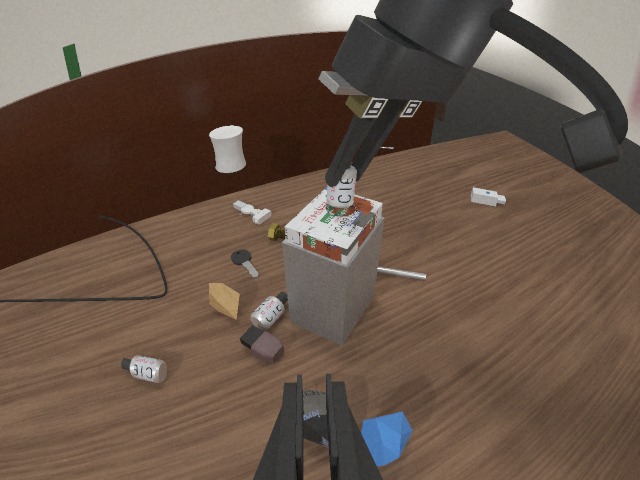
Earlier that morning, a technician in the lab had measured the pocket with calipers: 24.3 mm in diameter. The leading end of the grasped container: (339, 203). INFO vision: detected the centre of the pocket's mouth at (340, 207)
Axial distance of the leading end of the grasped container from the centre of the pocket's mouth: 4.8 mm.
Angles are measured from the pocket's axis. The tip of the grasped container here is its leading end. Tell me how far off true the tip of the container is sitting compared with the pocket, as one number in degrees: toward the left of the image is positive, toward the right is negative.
4°
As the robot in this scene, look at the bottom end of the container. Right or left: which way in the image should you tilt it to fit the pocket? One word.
right
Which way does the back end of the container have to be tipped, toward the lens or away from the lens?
Toward the lens
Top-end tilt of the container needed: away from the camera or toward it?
The top end needs tilting 12° toward the camera.
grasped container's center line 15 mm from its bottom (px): (341, 185)
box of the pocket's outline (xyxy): [325, 199, 355, 216]
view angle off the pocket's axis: 55 degrees
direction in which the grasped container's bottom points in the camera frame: [-0.08, 0.88, 0.46]
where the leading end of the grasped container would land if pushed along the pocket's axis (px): (339, 208)
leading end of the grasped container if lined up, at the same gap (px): (340, 202)
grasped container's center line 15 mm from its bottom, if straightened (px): (339, 187)
